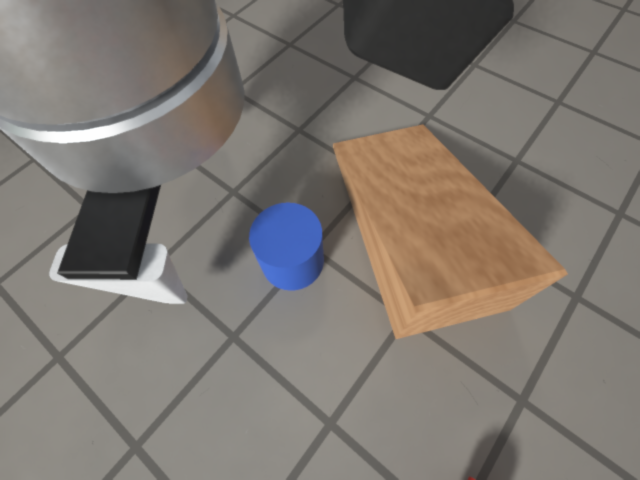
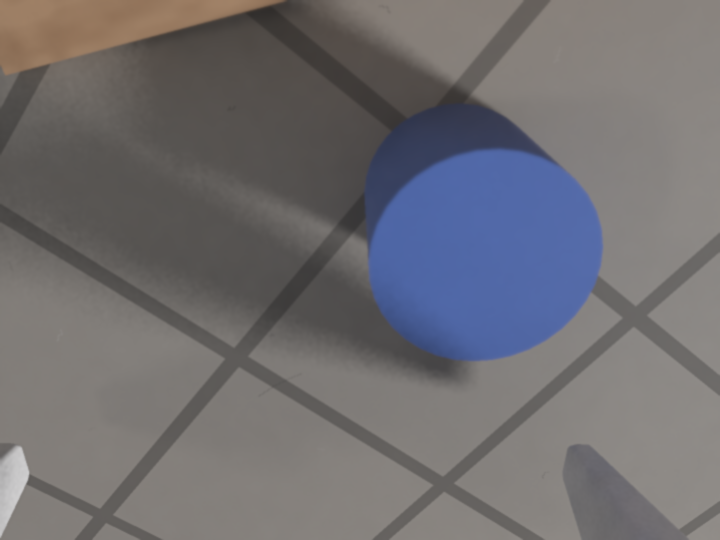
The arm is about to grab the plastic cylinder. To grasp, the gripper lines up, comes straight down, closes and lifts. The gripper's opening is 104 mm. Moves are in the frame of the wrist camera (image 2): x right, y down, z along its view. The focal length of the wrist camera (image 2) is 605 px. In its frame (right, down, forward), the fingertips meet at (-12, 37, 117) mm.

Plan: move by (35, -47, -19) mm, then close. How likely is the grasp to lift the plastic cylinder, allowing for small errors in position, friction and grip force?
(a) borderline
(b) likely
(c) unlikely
b

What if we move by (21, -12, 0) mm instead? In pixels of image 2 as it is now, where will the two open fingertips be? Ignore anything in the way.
(133, 397) and (670, 399)
